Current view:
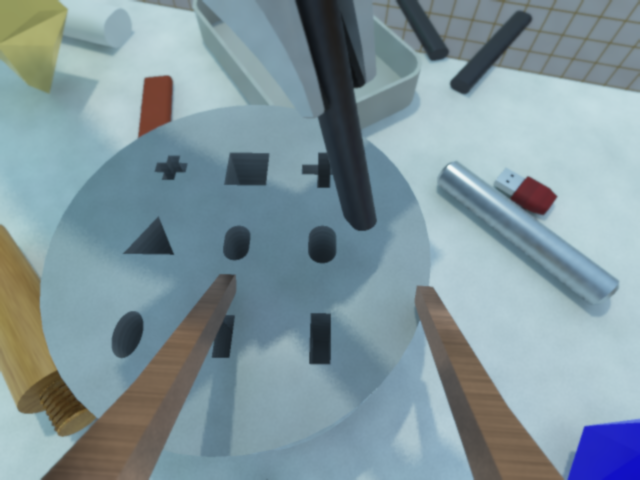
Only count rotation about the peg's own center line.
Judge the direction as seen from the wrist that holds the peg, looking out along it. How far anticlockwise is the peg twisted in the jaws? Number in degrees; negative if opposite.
-15
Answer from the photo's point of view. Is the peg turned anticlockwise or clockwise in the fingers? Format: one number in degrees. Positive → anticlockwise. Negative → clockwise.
-15
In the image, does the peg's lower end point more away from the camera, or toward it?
Away
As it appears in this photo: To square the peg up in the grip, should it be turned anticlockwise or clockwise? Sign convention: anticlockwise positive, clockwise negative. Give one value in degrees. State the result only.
15
